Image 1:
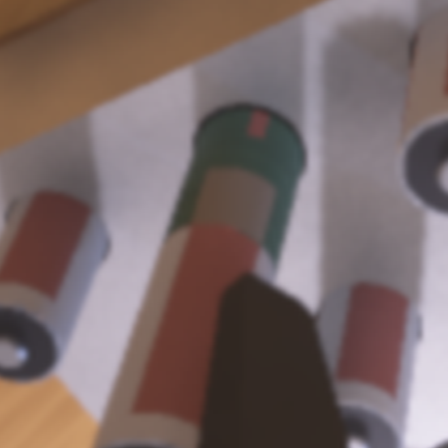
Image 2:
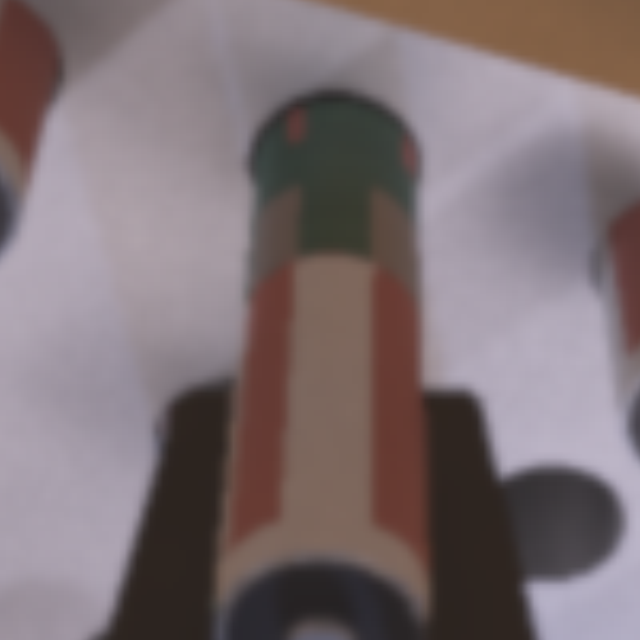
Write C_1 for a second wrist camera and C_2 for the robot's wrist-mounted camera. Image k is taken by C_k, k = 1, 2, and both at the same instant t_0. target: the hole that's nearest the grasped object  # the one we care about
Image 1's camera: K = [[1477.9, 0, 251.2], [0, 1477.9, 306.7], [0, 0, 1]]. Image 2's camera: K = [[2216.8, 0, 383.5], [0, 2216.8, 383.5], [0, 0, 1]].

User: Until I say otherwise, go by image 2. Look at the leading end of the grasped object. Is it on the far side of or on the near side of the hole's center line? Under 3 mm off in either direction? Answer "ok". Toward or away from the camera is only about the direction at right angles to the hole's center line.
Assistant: ok
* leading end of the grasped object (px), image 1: (250, 153)
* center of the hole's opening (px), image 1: (249, 153)
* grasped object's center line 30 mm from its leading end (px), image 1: (188, 364)
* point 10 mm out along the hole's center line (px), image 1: (230, 215)
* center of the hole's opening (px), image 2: (335, 167)
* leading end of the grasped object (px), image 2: (337, 169)
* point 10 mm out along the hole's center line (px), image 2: (332, 252)
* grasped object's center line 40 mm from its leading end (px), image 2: (323, 582)
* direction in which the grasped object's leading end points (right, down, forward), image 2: [0.00, -0.59, 0.81]
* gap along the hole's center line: 0.2 mm
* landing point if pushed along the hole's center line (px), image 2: (337, 168)
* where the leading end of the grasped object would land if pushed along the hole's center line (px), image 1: (250, 152)
